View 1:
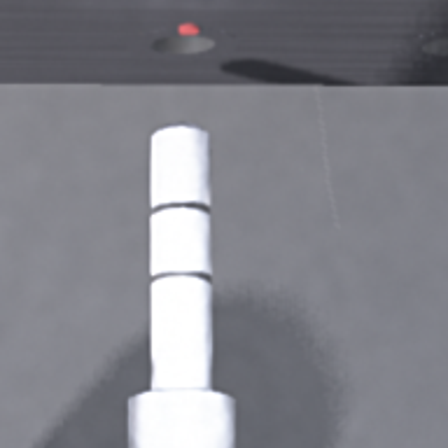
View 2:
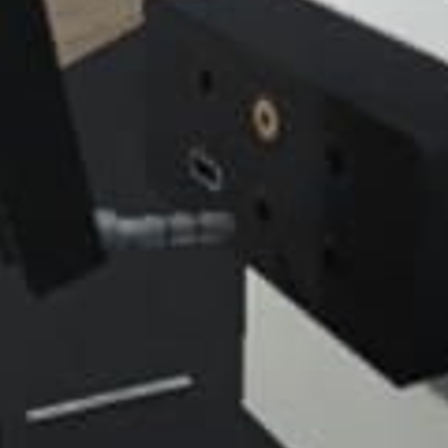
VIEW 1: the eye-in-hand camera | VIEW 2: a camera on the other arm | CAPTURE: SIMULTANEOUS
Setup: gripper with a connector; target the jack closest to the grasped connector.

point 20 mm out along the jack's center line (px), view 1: [183, 228]
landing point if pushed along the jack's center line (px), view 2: [262, 218]
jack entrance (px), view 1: [182, 44]
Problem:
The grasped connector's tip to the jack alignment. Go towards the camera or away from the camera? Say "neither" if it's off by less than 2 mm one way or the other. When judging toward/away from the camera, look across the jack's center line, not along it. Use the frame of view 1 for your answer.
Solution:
neither
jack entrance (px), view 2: [263, 213]
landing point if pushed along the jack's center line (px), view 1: [180, 48]
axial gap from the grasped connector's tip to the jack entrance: 9.0 mm
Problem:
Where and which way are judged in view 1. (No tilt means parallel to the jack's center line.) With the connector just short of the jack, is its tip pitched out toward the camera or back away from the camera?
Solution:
Back away from the camera
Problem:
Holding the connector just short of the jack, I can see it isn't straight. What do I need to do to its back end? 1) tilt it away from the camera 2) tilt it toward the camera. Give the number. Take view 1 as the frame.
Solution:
1
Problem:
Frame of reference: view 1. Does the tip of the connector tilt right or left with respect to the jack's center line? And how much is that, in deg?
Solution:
0°
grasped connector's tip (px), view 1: [181, 129]
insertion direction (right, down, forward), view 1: [0.00, -1.00, 0.03]
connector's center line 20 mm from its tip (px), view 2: [151, 231]
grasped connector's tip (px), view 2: [229, 225]
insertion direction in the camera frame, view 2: [0.90, -0.13, 0.42]
